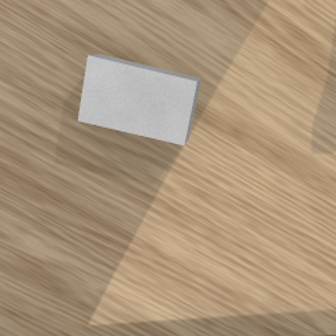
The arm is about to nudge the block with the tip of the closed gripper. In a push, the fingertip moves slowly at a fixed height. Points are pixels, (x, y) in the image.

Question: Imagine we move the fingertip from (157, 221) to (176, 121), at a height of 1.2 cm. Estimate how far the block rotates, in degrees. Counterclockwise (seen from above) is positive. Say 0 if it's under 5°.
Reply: 25
